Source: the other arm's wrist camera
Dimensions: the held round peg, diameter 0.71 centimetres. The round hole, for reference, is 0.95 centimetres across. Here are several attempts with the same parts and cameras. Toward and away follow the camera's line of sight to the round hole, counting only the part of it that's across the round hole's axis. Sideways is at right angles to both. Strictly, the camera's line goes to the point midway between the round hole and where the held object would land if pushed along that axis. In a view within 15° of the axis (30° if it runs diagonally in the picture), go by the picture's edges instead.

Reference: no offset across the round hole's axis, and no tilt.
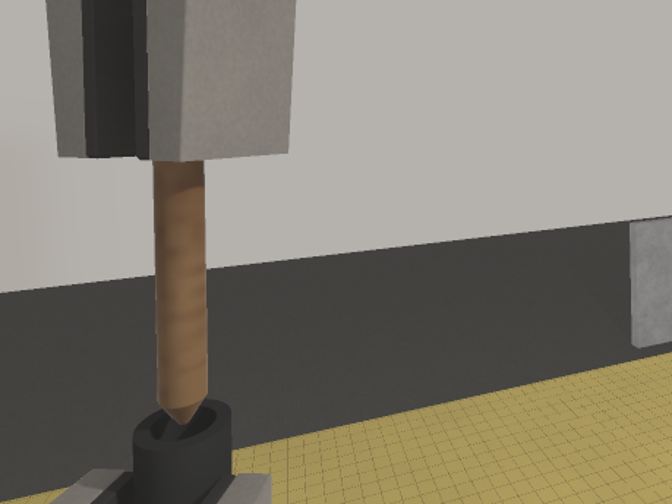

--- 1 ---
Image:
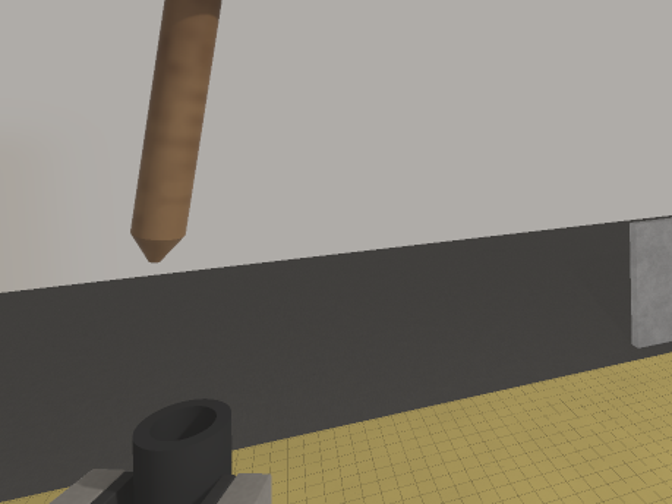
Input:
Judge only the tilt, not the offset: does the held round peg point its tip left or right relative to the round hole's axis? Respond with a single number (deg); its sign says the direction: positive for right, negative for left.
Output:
-8.4
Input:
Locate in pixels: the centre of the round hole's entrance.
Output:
(184, 422)
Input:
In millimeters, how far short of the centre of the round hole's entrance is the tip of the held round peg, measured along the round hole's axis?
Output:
27.6 mm

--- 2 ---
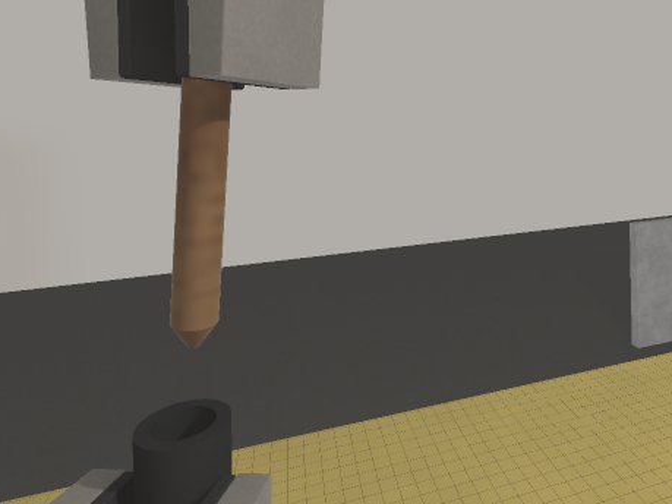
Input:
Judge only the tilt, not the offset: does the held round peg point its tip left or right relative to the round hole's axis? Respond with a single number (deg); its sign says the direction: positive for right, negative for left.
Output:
-3.4
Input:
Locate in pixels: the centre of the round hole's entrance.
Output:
(184, 422)
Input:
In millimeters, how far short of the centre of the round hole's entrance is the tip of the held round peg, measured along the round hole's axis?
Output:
11.5 mm

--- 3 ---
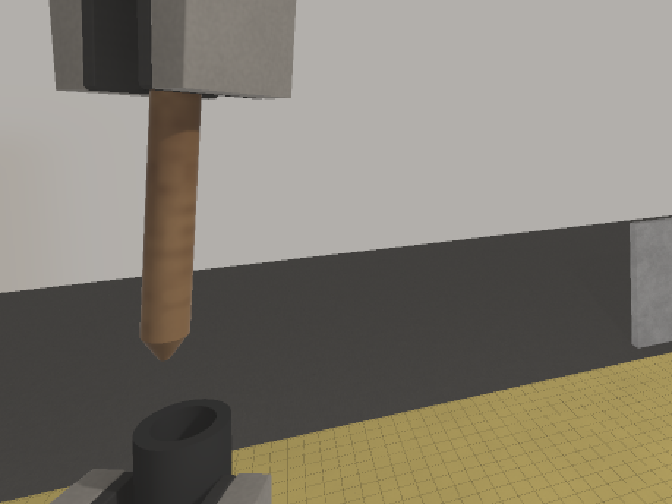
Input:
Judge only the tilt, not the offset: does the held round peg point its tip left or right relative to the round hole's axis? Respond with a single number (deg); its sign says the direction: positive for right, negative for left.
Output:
-3.2
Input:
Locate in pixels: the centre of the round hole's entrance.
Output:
(184, 422)
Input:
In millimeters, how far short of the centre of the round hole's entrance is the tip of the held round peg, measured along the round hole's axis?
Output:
9.8 mm

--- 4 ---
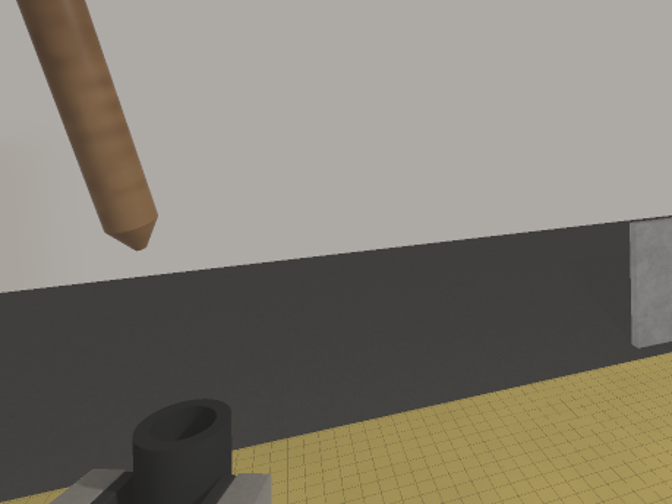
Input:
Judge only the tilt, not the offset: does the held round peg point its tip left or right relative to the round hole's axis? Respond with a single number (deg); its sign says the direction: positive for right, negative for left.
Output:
14.5
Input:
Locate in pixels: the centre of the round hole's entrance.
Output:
(184, 422)
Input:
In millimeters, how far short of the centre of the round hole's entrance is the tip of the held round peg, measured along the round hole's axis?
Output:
29.0 mm

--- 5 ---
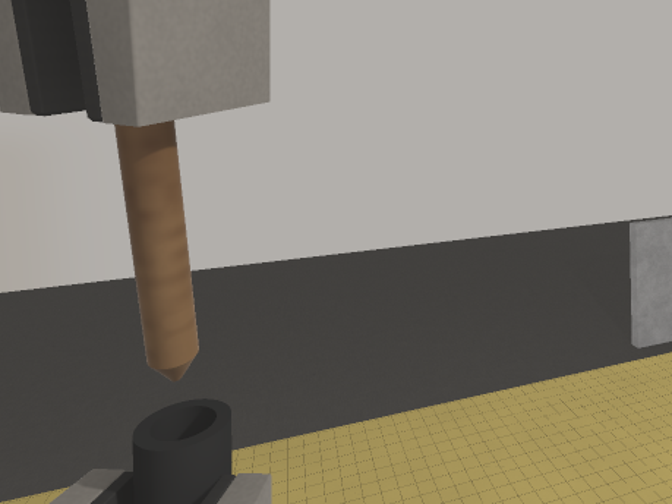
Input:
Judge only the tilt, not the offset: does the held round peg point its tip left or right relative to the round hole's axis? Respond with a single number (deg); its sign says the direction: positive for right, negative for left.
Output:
4.4
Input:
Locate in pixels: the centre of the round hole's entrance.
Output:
(184, 422)
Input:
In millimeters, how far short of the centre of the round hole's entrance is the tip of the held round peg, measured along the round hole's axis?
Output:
8.0 mm

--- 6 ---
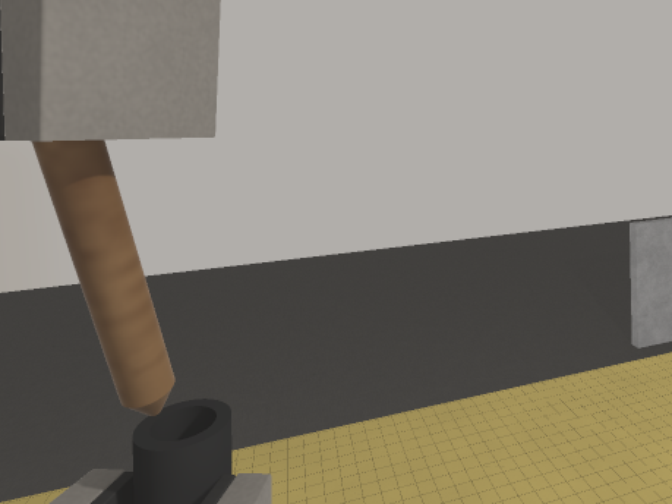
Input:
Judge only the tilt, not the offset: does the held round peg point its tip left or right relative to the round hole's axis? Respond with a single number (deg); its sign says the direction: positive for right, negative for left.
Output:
11.3
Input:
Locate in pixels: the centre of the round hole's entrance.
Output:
(184, 422)
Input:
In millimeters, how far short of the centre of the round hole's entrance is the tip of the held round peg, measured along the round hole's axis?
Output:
4.4 mm

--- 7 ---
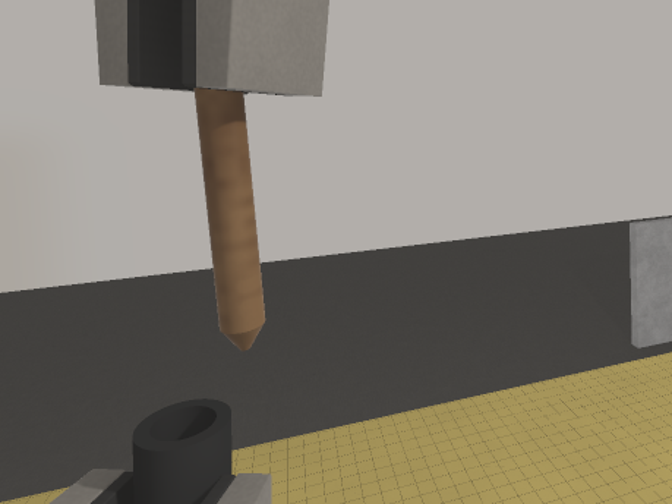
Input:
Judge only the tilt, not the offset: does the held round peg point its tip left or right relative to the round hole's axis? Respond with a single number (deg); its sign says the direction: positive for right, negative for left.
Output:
4.5
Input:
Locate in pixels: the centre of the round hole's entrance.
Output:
(184, 422)
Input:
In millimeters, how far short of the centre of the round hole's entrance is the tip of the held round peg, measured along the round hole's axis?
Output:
10.4 mm
